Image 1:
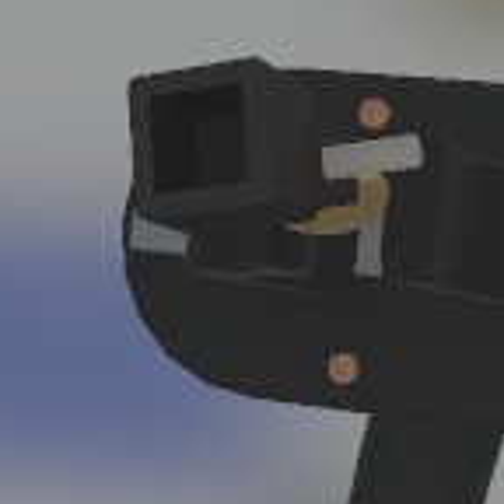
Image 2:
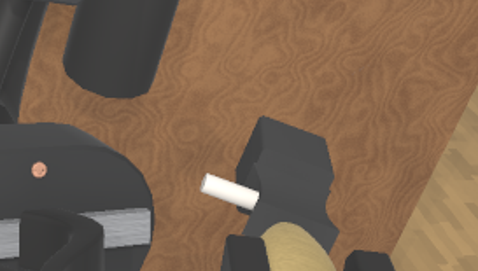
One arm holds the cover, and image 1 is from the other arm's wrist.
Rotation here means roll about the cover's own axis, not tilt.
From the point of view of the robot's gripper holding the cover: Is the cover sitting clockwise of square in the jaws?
yes
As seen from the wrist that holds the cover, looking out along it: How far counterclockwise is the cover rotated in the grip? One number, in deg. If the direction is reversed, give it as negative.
-13
